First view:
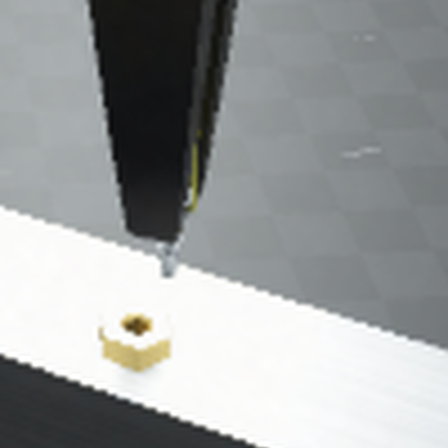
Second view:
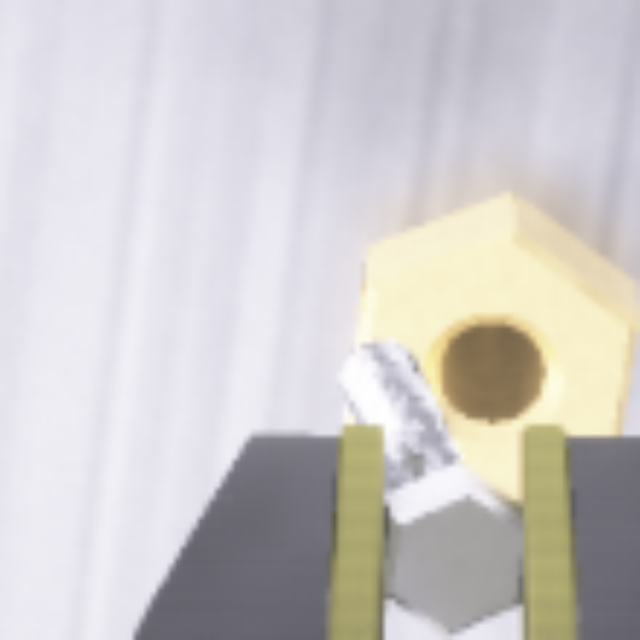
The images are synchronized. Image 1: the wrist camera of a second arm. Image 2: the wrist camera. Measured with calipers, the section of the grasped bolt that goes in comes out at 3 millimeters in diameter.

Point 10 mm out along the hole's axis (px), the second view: (494, 486)
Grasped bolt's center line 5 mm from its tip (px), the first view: (169, 249)
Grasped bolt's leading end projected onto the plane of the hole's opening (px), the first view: (164, 312)
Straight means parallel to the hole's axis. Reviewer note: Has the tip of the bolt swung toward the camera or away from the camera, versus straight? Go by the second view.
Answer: The tip has swung 2° away from the camera.
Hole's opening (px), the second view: (492, 379)
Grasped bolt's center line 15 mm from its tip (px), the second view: (446, 533)
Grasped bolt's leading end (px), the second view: (380, 376)
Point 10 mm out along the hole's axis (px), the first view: (140, 270)
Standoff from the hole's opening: 7.5 mm
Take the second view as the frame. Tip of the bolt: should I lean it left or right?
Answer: Right.
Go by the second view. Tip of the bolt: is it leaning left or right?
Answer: Left.
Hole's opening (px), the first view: (136, 324)
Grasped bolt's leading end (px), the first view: (167, 273)
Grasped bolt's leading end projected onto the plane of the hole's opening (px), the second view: (383, 301)
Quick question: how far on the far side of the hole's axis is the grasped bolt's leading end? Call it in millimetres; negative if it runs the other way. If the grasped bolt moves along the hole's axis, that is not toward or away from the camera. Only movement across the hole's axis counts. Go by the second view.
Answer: -3.1
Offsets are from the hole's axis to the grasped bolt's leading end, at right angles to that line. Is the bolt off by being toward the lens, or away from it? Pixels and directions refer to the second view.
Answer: Toward the lens, 3.1 mm.
